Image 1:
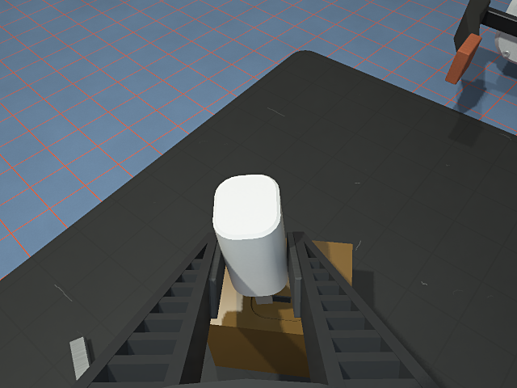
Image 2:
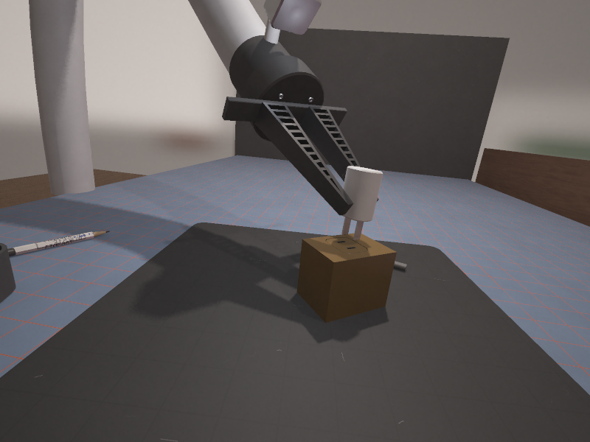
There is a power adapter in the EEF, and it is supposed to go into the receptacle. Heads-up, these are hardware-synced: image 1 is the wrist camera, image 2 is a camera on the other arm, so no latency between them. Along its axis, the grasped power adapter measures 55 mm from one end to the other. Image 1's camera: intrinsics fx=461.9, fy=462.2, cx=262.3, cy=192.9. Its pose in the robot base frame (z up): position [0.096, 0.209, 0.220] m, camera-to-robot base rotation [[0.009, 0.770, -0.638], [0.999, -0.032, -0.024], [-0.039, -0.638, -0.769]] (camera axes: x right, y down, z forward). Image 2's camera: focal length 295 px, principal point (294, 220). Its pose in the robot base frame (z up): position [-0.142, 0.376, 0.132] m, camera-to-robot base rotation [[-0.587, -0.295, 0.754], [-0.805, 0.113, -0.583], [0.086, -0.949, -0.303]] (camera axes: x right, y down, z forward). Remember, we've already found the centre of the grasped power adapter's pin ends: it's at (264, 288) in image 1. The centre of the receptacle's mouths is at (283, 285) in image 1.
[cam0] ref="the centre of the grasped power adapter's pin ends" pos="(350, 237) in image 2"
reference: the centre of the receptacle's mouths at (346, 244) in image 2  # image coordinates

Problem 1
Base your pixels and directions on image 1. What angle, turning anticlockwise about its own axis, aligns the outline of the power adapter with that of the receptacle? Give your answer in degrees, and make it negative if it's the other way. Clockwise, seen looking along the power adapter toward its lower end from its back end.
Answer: -8

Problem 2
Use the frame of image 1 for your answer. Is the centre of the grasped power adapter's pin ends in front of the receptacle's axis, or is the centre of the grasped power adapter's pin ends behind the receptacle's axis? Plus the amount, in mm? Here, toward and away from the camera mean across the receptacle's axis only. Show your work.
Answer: Image 1: lower end at (264, 288), receptacle at (283, 285)
Image 2: lower end at (350, 237), receptacle at (346, 244)
Let g be the gap along the axis, d the offset away from image 1's camera, and s the offset to the right in image 1
s ≈ -7.6 mm
In image 1 it looks -1.3 mm out along the axis: 0.48 g + 0.88 d + 0.04 s = -1.3
In image 2 it looks 6.7 mm out along the axis: 0.93 g - 0.23 d - 0.27 s = 6.7
Solving: g = 4.2 mm, d = -3.4 mm
Answer: in front, 3.4 mm

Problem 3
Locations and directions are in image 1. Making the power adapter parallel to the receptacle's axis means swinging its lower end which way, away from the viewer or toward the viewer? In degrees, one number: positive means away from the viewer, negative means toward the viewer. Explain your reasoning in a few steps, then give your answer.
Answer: If it were straight, the power adapter would be seen about 28° from end-on
It's seen about 29° from end-on
Its back end leans 29 - 28 = 1° away from the viewer, so its lower end points toward the viewer
Answer: +1

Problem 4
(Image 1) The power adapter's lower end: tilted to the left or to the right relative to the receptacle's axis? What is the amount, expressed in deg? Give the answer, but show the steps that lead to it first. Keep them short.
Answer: Lower end at (264, 288)
50 mm back along its center line: (248, 212)
If it were straight, that would be at (259, 213)
The difference has a component of 10.9 px to the left
At about 3.11 px/mm, that's 10.9 / 3.11 = 3.5 mm
Its back end leans asin(3.5 / 50) = 4° that way, so its lower end points to the right
Answer: right, 4 degrees
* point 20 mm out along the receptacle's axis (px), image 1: (282, 259)
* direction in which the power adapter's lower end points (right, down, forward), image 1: [0.11, 0.64, 0.76]
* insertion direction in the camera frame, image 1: [0.04, 0.64, 0.77]
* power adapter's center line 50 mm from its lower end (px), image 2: (363, 175)
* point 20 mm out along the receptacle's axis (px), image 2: (349, 220)
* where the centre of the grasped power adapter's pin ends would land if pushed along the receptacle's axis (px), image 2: (349, 241)
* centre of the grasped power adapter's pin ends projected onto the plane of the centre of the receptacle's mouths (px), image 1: (265, 293)
